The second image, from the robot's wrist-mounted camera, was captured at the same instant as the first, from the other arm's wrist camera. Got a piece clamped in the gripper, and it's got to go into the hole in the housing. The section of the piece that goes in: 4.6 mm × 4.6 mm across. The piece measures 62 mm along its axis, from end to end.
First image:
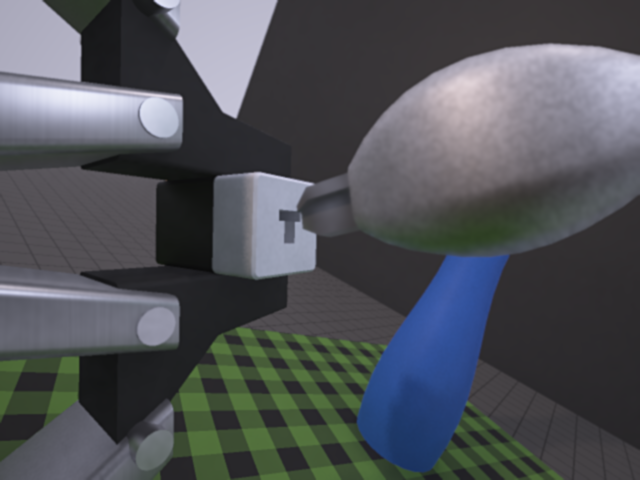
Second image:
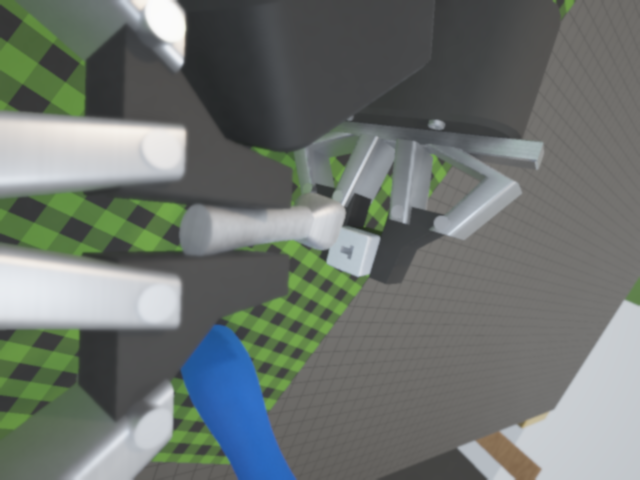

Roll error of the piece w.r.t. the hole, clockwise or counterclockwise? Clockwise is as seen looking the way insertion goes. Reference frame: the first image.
clockwise

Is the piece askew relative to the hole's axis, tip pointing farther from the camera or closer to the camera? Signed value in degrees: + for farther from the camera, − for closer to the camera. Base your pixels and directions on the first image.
-1

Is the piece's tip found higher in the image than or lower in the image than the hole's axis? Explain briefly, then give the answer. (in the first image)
Tip at [304, 218], hole at [289, 227]
Gap along the axis ≈ 11.4 mm
Pushed straight in, it lands at [231, 217]
Its miss has a component of 8.1 px up in the image
Scale that way ≈ 7.35 px/mm
Offset = 8.1 / 7.35 = 1.1 mm
Answer: higher

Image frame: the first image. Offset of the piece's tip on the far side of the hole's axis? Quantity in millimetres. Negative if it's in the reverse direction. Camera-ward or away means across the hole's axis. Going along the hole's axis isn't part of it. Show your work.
The first image: tip at [304, 218], hole at [289, 227]
The second image: tip at [338, 219], hole at [346, 250]
Let g be the gap along the axis, d the offset away from the first image's camera, and s the offset downward in the first image
s ≈ -1.1 mm
In the first image it looks 1.5 mm out along the axis: 0.77 g + 0.64 d + 0.01 s = 1.5
In the second image it looks -10.1 mm across the axis (down is positive): 0.94 d - 0.35 s = -10.1
Solving: g = 11.2 mm, d = -11.2 mm
Answer: -11.2

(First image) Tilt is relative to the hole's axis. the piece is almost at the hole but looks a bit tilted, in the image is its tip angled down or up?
its tip is angled down.

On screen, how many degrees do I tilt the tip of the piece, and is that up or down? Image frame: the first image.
13°, up
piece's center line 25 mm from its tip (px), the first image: [614, 132]
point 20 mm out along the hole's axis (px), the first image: [422, 231]
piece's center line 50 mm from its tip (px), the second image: [245, 227]
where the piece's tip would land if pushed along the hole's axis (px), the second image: [356, 220]
